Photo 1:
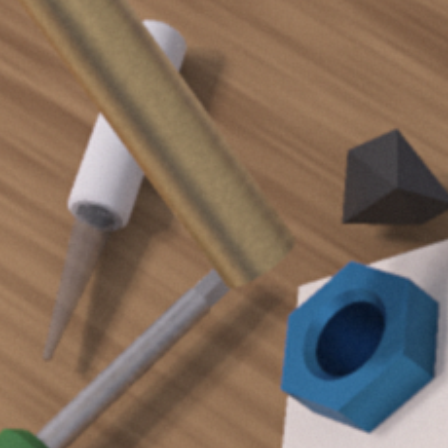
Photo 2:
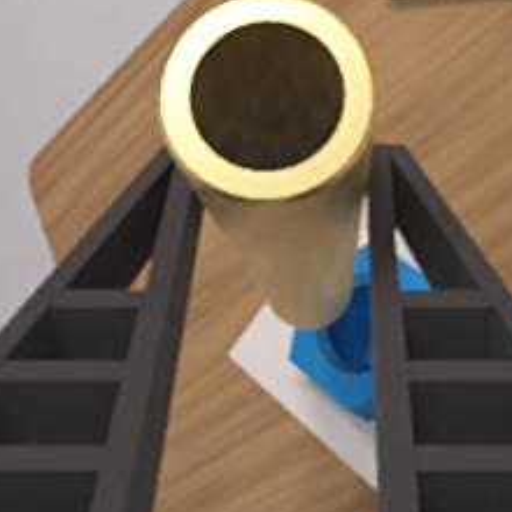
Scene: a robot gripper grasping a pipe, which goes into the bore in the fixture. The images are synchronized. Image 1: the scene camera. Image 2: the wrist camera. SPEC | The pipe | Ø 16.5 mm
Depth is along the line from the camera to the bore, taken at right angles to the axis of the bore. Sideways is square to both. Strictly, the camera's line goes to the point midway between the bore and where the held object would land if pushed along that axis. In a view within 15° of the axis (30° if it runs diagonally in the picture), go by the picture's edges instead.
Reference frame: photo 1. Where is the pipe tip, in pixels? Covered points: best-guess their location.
x=261, y=261
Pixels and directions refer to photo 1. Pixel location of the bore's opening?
x=344, y=334
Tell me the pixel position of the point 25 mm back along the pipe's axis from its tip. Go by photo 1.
x=187, y=159
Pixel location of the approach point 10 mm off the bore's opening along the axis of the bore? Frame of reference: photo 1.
x=315, y=312
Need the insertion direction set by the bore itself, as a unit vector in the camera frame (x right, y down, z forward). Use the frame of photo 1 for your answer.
[0.54, 0.44, 0.72]
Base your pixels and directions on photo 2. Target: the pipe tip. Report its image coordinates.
x=308, y=284
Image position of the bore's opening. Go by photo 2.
x=361, y=321
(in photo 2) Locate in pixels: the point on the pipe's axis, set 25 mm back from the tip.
x=304, y=268
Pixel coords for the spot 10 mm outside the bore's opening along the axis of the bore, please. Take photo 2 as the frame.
x=341, y=307
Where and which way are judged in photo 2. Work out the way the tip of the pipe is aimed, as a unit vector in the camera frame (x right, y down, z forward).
[0.00, 0.32, 0.95]
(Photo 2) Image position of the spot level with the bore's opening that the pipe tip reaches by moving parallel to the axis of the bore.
x=368, y=327
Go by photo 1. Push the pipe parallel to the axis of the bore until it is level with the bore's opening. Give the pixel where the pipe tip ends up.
x=344, y=325
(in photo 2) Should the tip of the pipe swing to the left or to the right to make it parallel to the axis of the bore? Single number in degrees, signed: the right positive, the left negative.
24
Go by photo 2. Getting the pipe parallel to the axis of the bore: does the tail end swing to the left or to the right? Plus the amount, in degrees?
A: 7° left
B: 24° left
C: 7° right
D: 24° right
B
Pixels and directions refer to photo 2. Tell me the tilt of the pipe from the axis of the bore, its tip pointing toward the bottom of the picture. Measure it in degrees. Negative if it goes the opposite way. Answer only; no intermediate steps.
-14
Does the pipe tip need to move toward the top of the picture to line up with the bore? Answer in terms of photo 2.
Yes
